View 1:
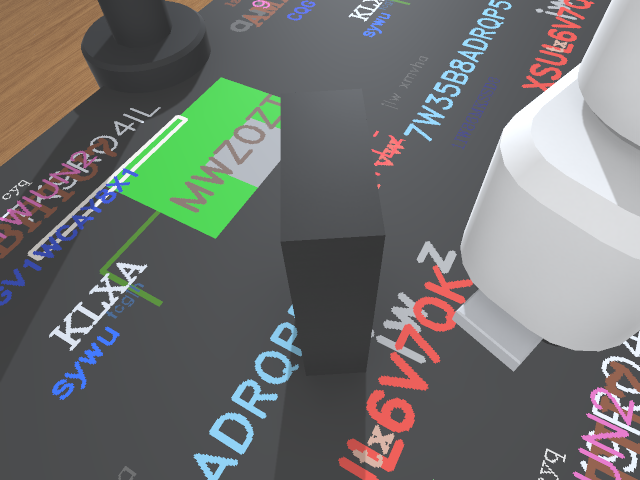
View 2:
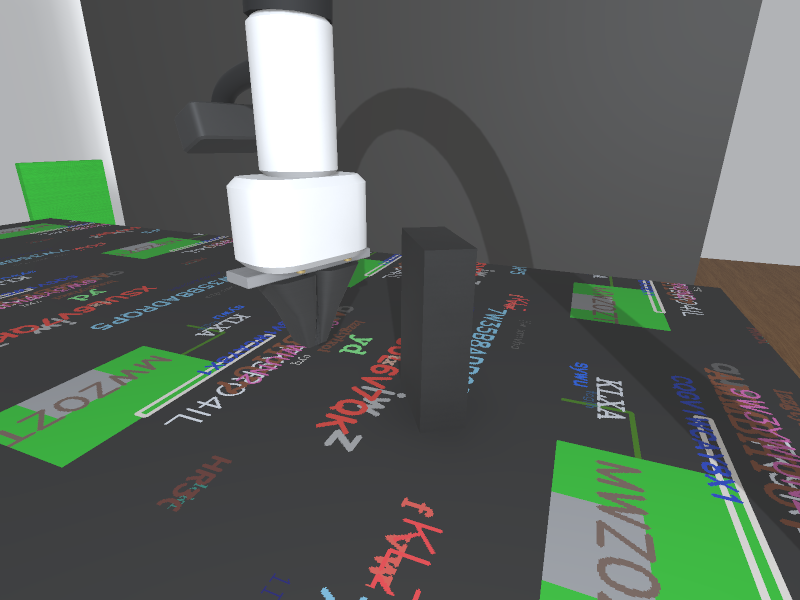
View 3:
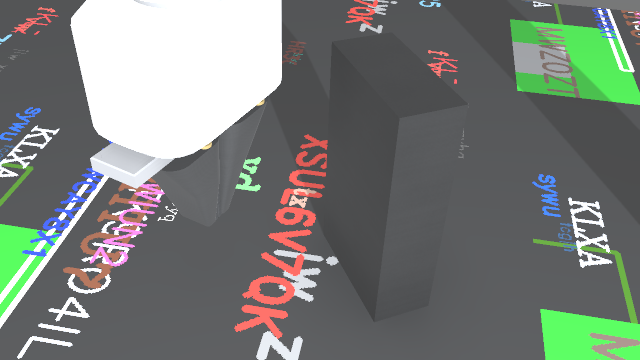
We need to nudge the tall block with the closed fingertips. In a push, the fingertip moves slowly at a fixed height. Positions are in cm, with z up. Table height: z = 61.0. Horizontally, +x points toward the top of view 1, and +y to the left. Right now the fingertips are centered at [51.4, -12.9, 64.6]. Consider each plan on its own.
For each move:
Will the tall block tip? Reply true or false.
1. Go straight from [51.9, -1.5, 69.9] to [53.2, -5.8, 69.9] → true
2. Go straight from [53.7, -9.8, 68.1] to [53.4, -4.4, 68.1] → true
